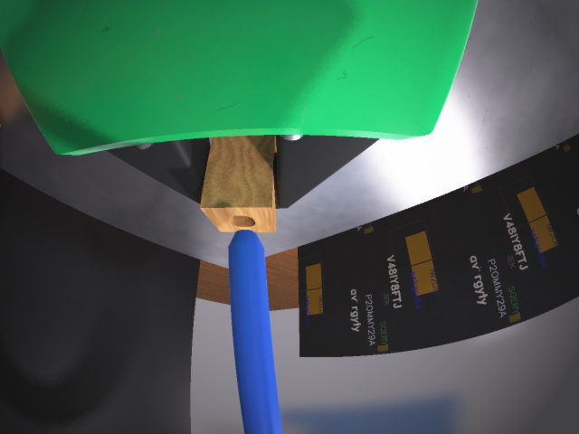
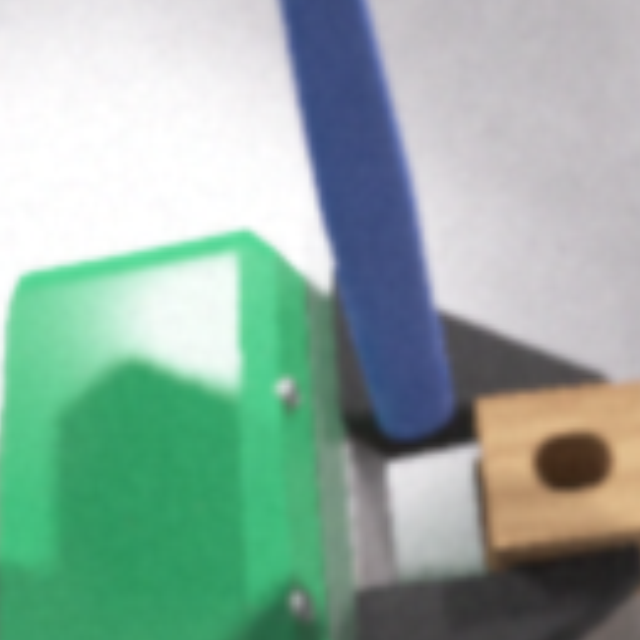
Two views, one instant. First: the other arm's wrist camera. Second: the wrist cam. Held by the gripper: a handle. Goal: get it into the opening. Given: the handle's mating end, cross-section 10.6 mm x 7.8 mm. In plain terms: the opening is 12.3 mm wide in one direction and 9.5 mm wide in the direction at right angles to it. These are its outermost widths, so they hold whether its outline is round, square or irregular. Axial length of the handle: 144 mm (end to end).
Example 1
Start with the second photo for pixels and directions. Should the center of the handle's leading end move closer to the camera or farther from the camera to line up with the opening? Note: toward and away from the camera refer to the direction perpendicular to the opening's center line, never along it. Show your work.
The second photo: leading end at (418, 420), opening at (573, 461)
The first photo: leading end at (246, 233), opening at (242, 221)
Let g be the gap along the axis, d the offset away from the second photo's camera, and s the offset to the right in the second photo
s ≈ -22.2 mm
In the second photo it looks 2.0 mm out along the axis: 0.28 g + 0.94 d + 0.19 s = 2.0
In the first photo it looks 3.0 mm out along the axis: 0.95 g - 0.03 d + 0.33 s = 3.0
Solving: g = 11.0 mm, d = 3.3 mm
=> Closer
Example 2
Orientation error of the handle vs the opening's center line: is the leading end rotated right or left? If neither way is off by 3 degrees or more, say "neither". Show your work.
Leading end at (418, 420)
50 mm back along its center line: (374, 238)
If it were straight, that would be at (390, 275)
The difference has a component of 17.4 px left
At about 9.25 px/mm, that's 17.4 / 9.25 = 1.9 mm
Its rear end leans asin(1.9 / 50) = 2° that way, so its leading end points right
=> neither
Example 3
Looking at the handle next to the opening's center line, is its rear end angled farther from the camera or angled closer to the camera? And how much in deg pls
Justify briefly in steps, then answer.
Leading end at (418, 420)
50 mm back along its center line: (374, 238)
If it were straight, that would be at (390, 275)
The difference has a component of 38.0 px farther from the camera
At about 8.35 px/mm, that's 38.0 / 8.35 = 4.6 mm
Its rear end leans asin(4.6 / 50) = 5° that way, so its leading end points closer to the camera
=> Farther, 5 degrees
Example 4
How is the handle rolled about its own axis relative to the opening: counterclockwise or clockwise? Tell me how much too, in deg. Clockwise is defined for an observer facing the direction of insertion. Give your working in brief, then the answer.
Across its leading end, its midline runs from (397, 428) to (438, 411)
Matched to the opening, that would run from (396, 422) to (440, 417)
So it's rolled about 18° counterclockwise
=> Counterclockwise, 18 degrees
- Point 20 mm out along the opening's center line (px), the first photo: (239, 277)
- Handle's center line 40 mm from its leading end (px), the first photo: (258, 391)
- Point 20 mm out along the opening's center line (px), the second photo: (580, 420)
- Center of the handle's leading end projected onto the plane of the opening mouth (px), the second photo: (422, 442)
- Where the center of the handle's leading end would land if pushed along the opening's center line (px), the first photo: (248, 195)
